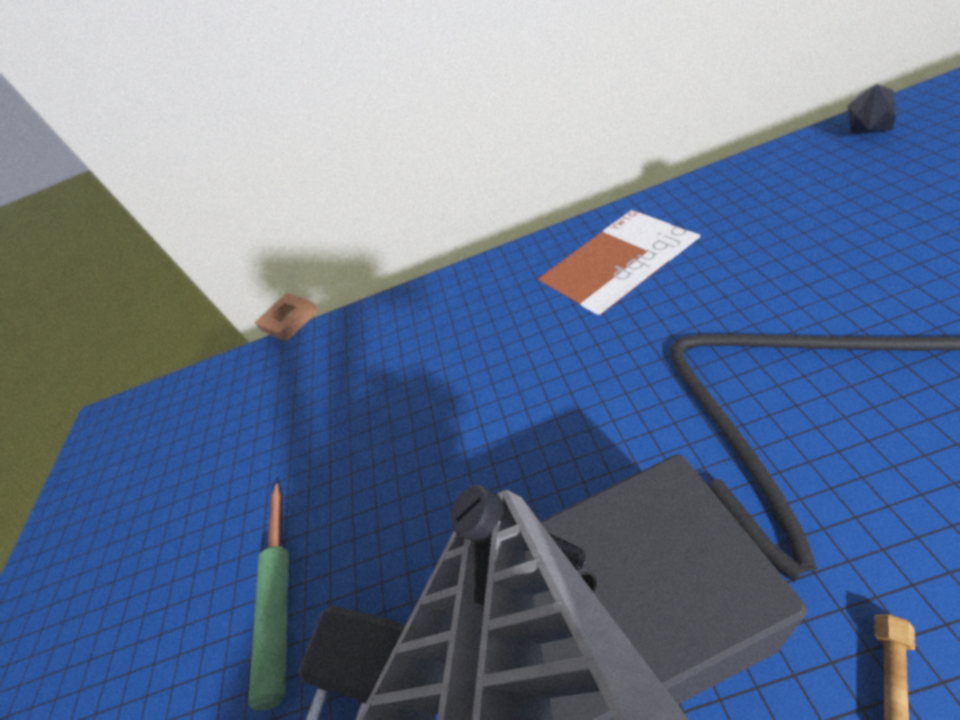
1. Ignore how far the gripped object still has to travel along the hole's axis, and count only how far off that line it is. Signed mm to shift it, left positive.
1.2 mm
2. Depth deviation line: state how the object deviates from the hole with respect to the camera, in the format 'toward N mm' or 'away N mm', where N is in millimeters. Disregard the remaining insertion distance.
toward 1.9 mm
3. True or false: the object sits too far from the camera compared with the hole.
False
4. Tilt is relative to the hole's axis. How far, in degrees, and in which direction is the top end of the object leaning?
27° to the left
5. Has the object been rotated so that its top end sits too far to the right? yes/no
no
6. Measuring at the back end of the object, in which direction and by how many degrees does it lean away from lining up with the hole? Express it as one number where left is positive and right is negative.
+27°
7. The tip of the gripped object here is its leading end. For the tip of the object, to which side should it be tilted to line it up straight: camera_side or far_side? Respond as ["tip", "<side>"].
["tip", "far_side"]
